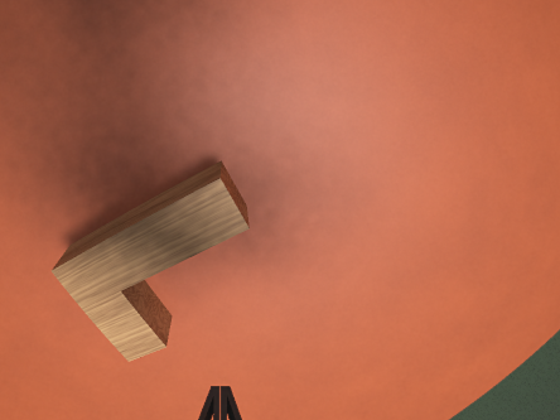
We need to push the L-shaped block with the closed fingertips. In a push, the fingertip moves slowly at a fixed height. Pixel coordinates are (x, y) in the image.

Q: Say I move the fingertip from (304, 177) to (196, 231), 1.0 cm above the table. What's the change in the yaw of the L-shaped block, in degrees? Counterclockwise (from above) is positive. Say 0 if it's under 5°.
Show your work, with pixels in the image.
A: In the image, it goes mostly left.
The center of mass is at (141, 262). Projected to the push's height, it's at (143, 258).
The push's line passes through the center of mass.
Pushing left, through the center of mass, slides it with almost no turn.
Answer: 0
